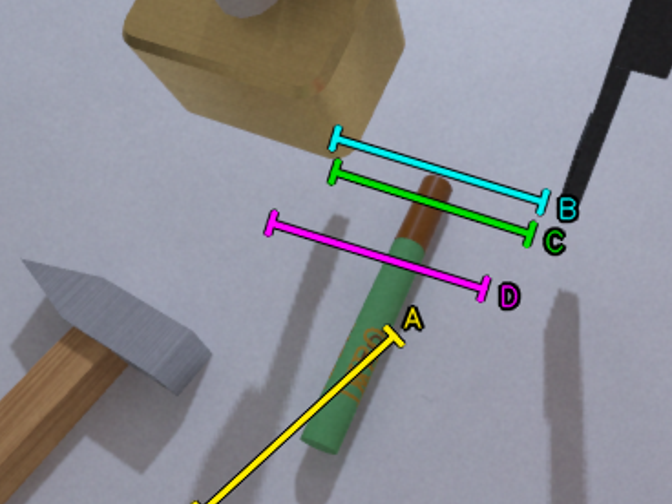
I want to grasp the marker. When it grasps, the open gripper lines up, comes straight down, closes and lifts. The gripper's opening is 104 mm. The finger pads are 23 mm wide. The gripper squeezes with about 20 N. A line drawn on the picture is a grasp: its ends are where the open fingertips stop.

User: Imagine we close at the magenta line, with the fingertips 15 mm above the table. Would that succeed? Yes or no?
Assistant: No
